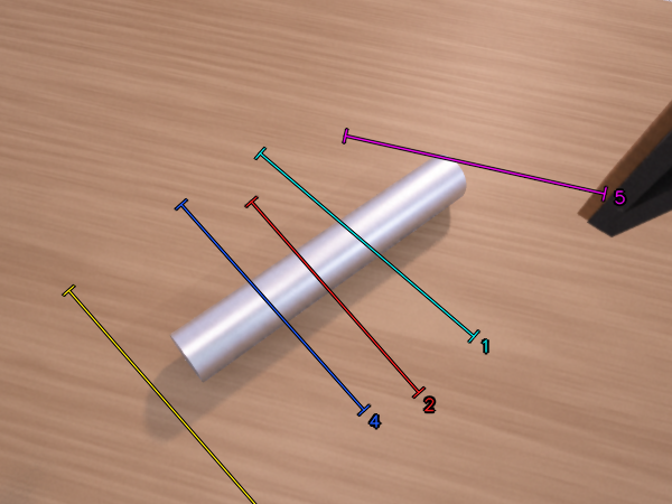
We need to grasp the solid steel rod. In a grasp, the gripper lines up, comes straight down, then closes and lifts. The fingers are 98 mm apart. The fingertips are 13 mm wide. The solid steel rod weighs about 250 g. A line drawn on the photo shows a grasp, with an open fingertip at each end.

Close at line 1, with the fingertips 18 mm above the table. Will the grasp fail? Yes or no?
Yes
